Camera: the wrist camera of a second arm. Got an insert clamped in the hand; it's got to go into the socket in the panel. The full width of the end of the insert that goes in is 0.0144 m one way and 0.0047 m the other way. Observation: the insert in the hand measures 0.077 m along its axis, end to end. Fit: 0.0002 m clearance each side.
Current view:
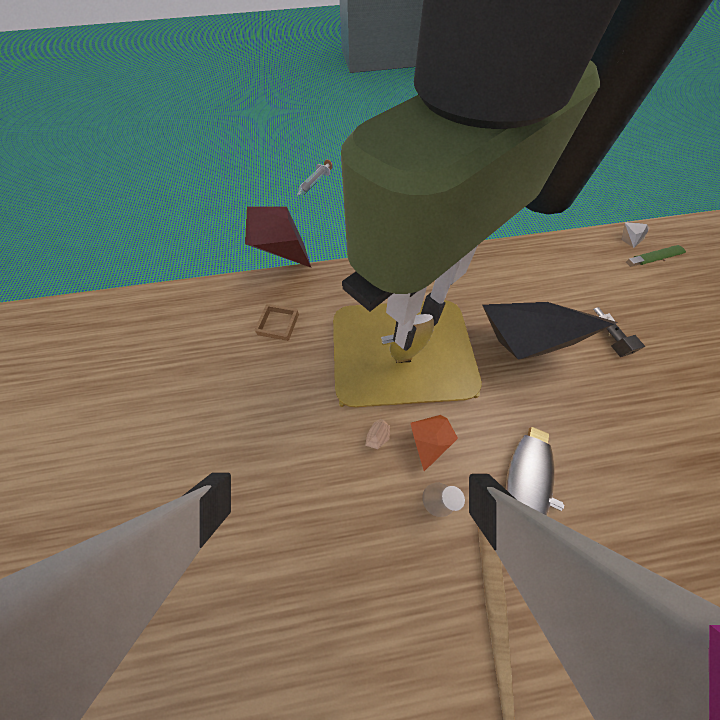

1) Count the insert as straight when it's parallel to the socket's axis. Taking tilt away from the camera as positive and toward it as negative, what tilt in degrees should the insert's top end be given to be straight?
+5.2°
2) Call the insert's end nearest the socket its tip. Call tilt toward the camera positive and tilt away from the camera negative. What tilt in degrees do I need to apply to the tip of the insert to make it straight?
+5.2°
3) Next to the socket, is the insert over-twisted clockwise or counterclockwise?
counterclockwise
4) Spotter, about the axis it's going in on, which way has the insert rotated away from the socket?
Counterclockwise
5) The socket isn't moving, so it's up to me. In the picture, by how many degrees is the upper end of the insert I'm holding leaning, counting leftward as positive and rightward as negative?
-1.8°
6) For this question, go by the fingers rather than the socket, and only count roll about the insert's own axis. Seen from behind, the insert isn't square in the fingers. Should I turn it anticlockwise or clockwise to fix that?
anticlockwise
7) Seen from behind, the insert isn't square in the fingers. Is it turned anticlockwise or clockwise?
clockwise
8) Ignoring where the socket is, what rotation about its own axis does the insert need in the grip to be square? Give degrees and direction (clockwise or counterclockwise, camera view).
30.8° counterclockwise
